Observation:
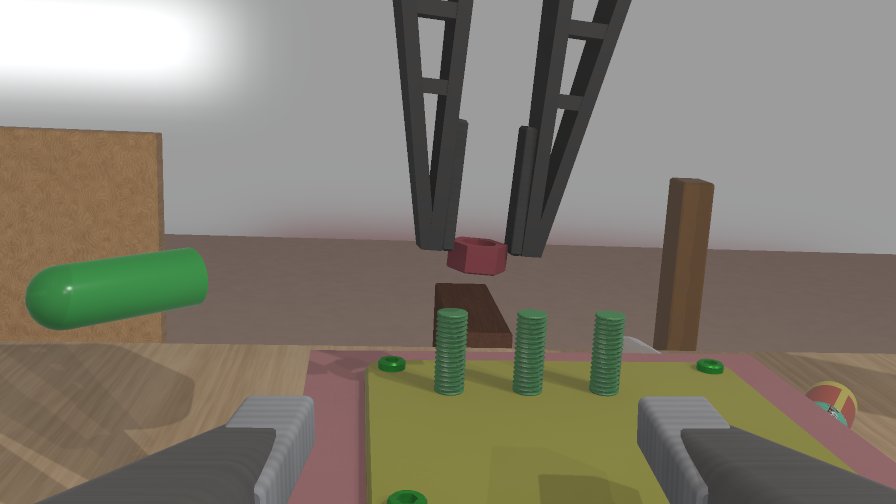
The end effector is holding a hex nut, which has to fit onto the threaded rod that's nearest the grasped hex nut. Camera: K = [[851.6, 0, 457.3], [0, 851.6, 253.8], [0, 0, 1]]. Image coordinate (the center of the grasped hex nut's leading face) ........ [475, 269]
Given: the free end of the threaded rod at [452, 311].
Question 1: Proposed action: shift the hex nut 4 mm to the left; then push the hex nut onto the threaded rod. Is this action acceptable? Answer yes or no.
No. Tilt the hex nut's tail end 3.8° to the left, pivoting on its bottom. Then make that move, and guide it straight on.
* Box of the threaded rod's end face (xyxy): [437, 307, 468, 316]
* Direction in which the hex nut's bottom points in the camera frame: [-0.12, 0.98, 0.19]
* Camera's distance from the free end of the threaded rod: 16.0 cm
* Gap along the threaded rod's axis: 8 mm
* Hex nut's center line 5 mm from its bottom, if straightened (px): [477, 242]
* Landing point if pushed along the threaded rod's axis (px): [473, 312]
